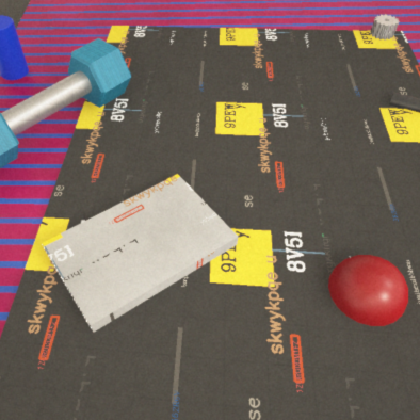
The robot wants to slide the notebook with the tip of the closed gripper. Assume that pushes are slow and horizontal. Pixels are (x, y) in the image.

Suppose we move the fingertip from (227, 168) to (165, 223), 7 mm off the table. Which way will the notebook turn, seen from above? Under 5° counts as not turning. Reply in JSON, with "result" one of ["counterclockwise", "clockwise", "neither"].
{"result": "neither"}
